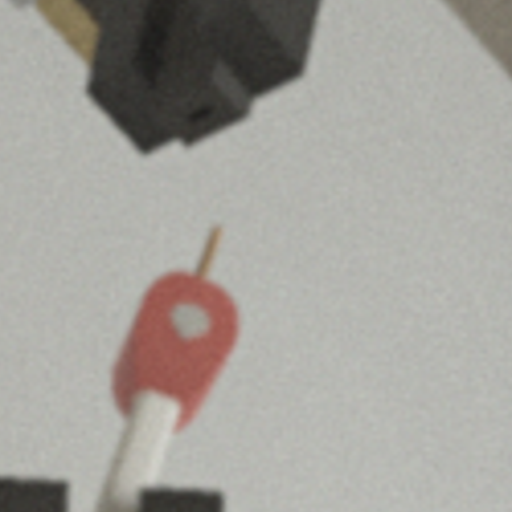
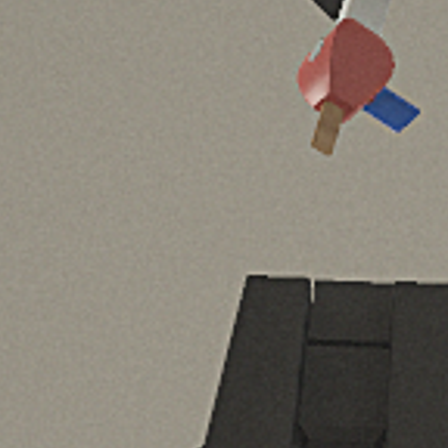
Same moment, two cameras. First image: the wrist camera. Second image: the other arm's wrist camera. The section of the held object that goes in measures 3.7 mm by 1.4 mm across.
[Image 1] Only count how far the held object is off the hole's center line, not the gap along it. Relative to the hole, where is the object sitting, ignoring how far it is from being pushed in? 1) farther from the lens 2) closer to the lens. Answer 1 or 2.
2
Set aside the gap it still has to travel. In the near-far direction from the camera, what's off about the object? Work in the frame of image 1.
It's too near the camera.
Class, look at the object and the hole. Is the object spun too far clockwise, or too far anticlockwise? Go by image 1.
anticlockwise
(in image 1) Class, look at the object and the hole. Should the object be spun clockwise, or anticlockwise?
clockwise
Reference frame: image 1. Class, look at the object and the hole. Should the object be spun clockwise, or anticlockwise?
clockwise
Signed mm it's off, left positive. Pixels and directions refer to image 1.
-4.5 mm
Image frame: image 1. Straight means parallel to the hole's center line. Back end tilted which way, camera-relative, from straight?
Away from the camera.
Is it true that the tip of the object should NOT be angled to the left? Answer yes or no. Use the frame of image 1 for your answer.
no
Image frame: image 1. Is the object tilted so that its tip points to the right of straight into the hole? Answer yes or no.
yes
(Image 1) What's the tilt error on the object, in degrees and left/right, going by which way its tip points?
7° right
